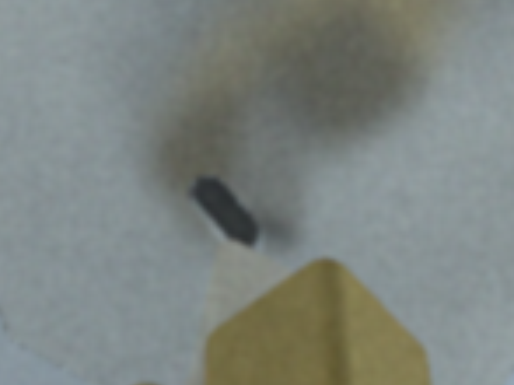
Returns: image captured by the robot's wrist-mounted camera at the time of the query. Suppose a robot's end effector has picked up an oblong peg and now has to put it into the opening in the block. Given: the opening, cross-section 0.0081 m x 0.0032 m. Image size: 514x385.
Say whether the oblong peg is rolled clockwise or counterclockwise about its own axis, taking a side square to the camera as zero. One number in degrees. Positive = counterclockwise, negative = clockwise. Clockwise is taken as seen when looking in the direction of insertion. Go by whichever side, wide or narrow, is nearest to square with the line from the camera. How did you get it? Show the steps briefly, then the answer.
Across its tip, its midline runs from (218, 247) to (292, 285)
Square to the camera, that would run from (214, 257) to (295, 275)
So it's rolled about 16° clockwise
=> -16
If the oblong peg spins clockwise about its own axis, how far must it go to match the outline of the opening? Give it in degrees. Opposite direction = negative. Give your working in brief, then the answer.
Across its tip, its midline runs from (218, 247) to (292, 285)
Matched to the opening, that would run from (228, 235) to (281, 297)
So it's rolled about 24° counterclockwise
=> 24
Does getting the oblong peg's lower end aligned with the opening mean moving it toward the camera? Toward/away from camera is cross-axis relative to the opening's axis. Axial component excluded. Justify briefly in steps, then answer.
Tip at (255, 266), opening at (225, 214)
Gap along the axis ≈ 3.5 mm
Pushed straight in, it lands at (258, 245)
Its miss has a component of 22.4 px away from the camera
Scale that way ≈ 9.88 px/mm
Offset = 22.4 / 9.88 = 2.3 mm
=> yes
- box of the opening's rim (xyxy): [191, 178, 259, 250]
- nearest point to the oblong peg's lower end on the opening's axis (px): (221, 234)
